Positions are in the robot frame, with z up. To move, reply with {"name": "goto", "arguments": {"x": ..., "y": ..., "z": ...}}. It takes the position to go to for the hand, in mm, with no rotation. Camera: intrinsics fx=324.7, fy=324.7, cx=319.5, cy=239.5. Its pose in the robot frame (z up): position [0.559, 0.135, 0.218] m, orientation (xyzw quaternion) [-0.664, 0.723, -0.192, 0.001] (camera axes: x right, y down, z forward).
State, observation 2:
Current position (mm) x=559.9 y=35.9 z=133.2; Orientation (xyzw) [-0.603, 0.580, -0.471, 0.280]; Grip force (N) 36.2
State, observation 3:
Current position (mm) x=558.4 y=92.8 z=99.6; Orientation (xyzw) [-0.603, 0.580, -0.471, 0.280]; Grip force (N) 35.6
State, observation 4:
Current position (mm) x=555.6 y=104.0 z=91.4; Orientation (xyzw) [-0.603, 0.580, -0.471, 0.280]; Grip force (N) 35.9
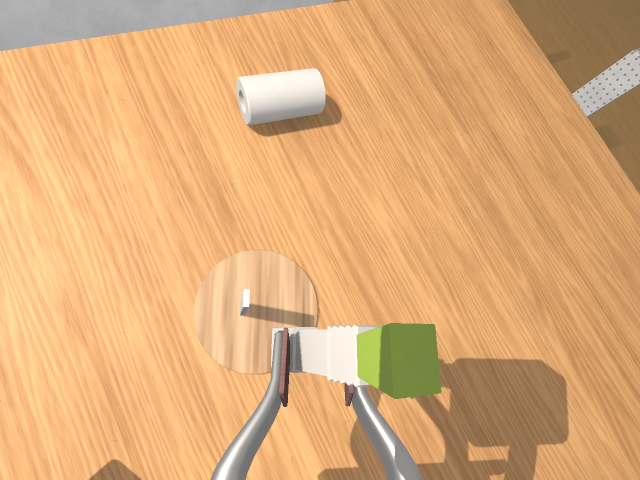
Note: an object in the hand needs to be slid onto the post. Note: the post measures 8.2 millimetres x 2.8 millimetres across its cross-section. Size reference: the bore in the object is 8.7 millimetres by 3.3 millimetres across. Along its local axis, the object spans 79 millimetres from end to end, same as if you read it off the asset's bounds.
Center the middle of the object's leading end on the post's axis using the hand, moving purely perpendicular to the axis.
{"name": "goto", "arguments": {"x": 579.6, "y": 118.6, "z": 91.4}}

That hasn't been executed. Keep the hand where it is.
{"name": "goto", "arguments": {"x": 555.6, "y": 104.0, "z": 91.4}}
